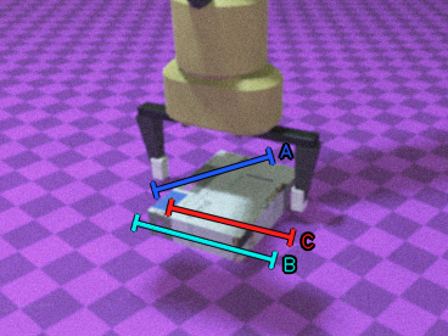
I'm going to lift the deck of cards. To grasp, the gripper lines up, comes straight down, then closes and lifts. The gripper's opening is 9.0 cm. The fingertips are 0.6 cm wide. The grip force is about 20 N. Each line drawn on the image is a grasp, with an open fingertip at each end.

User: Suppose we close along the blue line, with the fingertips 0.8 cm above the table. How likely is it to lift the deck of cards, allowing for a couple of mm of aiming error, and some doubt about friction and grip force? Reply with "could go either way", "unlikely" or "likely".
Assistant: unlikely
